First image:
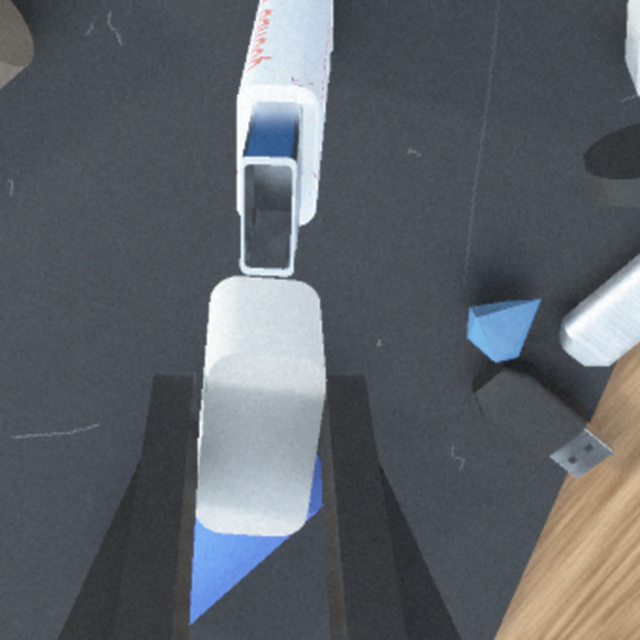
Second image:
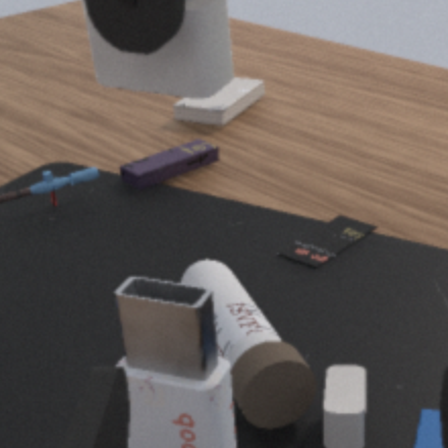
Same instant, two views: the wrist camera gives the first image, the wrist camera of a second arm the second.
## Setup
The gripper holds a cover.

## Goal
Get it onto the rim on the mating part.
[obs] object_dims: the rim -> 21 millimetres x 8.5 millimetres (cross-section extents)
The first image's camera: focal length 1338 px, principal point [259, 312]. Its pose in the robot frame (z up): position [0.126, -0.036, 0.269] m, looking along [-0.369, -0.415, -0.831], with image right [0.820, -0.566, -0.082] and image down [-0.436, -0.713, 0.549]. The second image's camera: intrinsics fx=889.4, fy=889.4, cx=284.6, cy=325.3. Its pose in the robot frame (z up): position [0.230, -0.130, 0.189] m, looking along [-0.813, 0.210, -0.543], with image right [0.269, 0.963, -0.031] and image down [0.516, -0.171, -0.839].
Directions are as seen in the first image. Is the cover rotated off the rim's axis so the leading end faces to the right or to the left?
Left
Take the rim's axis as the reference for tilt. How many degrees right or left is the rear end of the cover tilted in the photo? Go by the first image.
5.0° right.
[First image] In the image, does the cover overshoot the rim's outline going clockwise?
Yes.
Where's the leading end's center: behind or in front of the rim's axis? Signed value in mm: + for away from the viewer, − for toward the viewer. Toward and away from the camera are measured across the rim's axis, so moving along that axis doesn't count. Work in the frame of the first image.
-8
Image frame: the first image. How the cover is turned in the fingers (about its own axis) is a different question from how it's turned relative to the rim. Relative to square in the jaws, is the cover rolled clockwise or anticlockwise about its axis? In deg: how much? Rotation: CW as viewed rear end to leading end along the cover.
Clockwise, 5.3 degrees
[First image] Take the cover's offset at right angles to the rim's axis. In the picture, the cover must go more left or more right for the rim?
More left
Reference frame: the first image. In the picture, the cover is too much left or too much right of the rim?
Too much right
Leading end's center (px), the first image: [258, 366]
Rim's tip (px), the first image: [267, 217]
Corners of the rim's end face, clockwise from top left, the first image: [240, 155], [296, 158], [293, 276], [240, 274]
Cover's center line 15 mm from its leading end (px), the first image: [258, 443]
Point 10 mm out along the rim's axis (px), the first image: [262, 250]
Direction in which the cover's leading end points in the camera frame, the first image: [-0.01, -0.54, 0.84]
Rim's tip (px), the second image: [163, 291]
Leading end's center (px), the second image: [165, 79]
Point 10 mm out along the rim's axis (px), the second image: [158, 251]
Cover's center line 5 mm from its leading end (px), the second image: [161, 54]
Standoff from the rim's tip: 49 mm
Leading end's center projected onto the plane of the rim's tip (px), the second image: [188, 301]
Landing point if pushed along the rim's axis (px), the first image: [284, 176]
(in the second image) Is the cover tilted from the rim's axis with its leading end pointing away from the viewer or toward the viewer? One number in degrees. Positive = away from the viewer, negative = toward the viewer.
4.7
